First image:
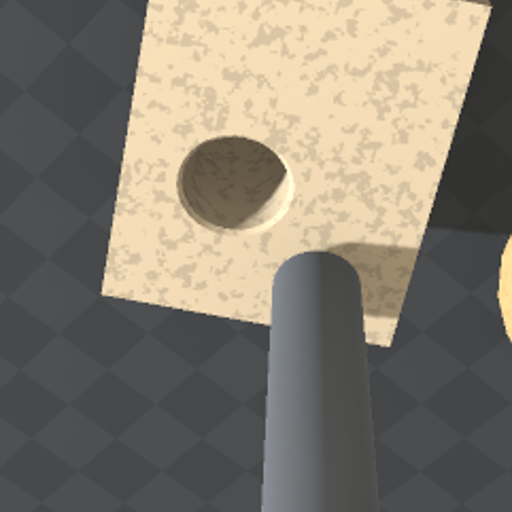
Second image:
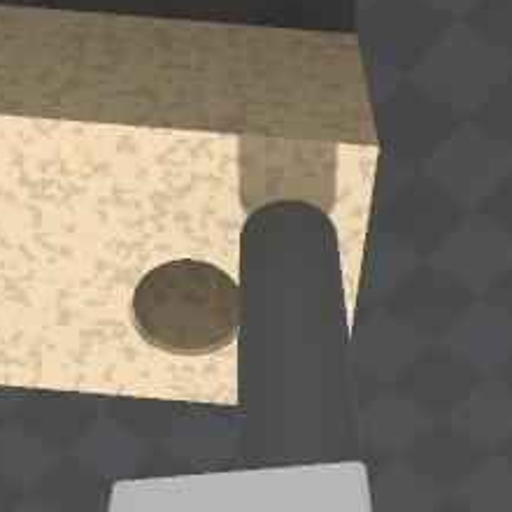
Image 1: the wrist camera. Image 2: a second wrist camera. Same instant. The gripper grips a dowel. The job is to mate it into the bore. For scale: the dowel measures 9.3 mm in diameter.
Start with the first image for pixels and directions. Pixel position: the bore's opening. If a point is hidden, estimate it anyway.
[235, 186]
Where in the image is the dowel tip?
[316, 287]
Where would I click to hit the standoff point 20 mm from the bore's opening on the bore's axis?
[220, 310]
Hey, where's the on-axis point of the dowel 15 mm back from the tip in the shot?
[318, 389]
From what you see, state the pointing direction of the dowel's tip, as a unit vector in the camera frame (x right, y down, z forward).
[0.04, -0.37, 0.93]
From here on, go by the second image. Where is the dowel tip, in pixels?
[288, 241]
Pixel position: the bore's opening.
[187, 308]
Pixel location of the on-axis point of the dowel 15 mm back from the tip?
[294, 350]
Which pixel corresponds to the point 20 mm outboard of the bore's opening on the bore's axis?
[175, 465]
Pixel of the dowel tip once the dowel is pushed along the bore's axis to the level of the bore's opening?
[287, 227]
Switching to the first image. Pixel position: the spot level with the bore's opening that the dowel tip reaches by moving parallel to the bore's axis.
[316, 275]
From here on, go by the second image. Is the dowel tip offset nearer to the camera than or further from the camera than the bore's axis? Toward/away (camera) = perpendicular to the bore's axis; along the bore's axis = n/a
Nearer
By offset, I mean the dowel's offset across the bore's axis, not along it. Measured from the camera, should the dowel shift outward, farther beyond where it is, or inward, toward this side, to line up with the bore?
Outward
